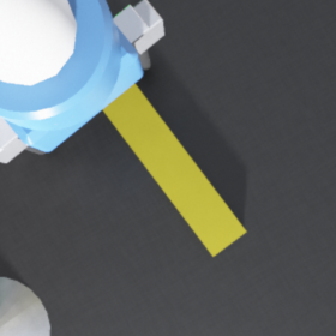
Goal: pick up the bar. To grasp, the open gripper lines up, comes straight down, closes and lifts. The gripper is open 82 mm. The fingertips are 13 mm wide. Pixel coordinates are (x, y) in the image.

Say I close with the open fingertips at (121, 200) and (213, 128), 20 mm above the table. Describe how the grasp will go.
It's held firmly, and lifts cleanly.
